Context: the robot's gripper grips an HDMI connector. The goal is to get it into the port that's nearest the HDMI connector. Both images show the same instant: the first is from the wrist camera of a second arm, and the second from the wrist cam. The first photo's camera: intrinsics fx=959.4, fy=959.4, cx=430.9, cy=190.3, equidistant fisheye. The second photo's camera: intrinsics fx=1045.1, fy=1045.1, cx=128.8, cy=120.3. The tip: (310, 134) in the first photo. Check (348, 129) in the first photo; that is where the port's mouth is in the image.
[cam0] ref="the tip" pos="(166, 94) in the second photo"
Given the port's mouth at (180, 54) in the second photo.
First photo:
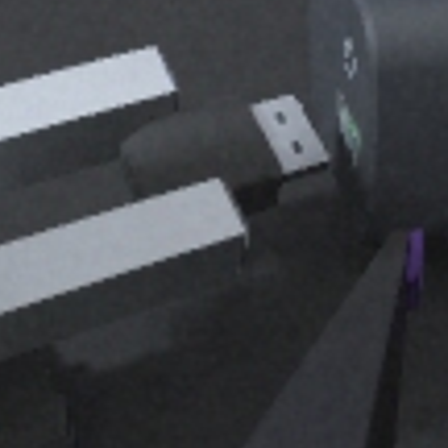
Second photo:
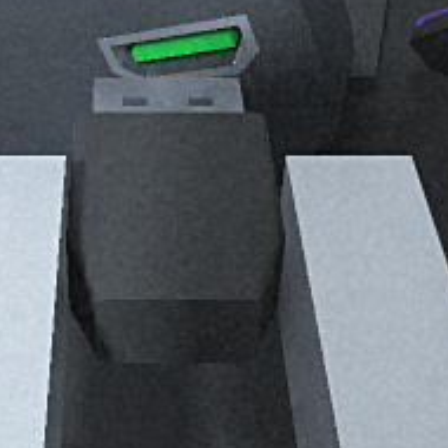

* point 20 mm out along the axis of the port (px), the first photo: (226, 144)
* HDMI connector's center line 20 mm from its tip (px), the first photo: (195, 168)
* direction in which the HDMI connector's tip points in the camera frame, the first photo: [0.84, -0.28, 0.47]
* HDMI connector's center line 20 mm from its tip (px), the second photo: (172, 236)
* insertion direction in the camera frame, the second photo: [0.26, -0.67, 0.70]
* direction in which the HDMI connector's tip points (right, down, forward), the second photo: [0.00, -0.61, 0.79]
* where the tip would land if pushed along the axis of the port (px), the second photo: (180, 54)
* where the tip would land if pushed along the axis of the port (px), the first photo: (348, 129)
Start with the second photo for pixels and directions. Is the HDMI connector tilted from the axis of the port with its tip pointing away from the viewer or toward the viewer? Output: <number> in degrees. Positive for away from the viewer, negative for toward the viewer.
9.5
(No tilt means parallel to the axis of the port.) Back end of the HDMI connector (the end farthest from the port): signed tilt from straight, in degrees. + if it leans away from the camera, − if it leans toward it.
-9.5°
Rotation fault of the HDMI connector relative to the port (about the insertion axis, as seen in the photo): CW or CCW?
CW
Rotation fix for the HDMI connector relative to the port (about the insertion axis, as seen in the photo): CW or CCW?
CCW
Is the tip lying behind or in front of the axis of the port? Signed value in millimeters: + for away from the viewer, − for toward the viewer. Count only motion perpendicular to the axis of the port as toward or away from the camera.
0.0
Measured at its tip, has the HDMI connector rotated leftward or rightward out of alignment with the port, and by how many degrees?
Leftward, 13.1°
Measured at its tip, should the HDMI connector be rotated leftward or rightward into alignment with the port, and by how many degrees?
Rightward, 13.1°
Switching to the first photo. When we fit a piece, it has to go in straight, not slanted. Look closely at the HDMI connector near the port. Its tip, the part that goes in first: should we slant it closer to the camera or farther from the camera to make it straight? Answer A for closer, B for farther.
A
